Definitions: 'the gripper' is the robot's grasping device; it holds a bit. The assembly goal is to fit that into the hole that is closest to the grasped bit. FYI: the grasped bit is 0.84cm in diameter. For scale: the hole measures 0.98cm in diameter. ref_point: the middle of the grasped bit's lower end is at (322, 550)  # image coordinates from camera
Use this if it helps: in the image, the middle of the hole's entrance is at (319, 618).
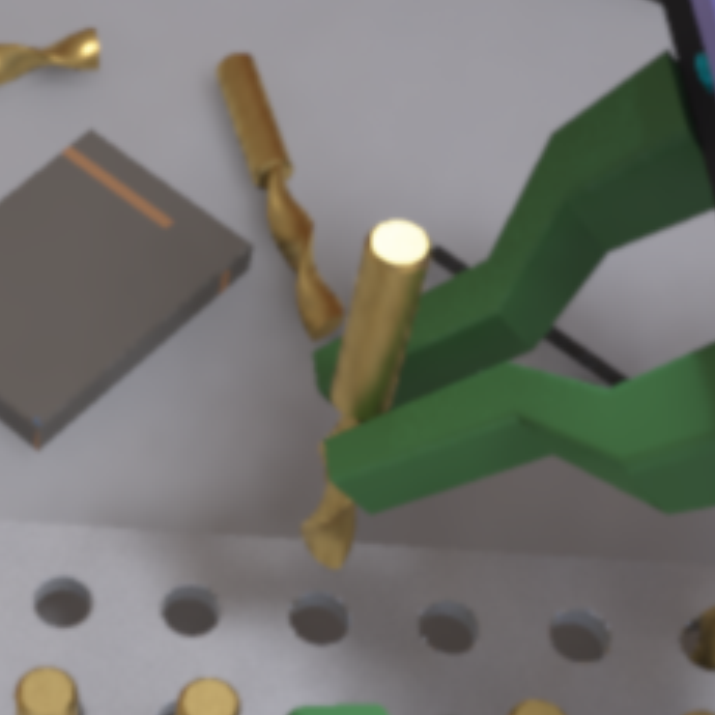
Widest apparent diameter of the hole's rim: 60 px
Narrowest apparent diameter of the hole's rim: 51 px
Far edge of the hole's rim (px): (326, 593)
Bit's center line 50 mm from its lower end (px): (374, 342)
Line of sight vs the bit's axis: 34°
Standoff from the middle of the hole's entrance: 20.0 mm
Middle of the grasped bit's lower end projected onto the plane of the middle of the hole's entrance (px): (305, 612)
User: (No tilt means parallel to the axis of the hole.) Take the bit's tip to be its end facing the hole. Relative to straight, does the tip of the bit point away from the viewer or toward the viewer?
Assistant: toward
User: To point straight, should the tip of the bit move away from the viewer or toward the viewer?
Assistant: away
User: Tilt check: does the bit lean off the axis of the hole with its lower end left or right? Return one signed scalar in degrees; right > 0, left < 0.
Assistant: 1
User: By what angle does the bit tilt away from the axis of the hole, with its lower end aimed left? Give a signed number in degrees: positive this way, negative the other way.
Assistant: -1
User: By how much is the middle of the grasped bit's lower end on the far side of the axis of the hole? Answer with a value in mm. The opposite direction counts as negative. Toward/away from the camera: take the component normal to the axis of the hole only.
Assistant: 0.4
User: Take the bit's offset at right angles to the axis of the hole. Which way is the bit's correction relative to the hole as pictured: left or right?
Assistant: Right
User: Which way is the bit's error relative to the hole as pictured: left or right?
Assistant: Left
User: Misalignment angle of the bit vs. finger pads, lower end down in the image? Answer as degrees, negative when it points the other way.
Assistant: 2
